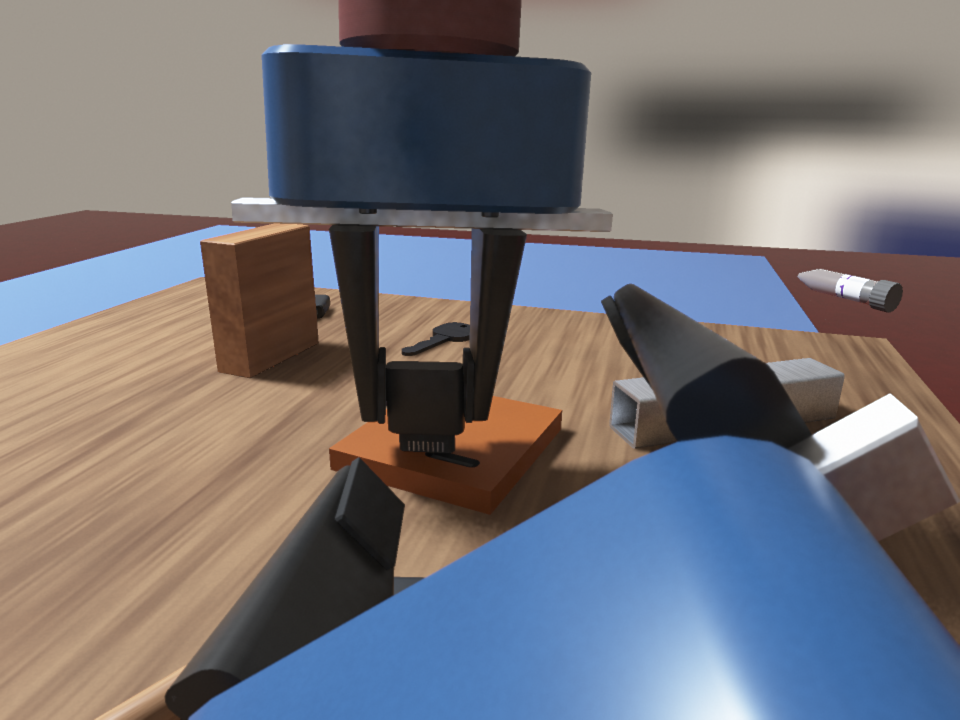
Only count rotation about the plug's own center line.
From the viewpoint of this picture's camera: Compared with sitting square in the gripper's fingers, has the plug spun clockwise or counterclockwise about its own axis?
Clockwise
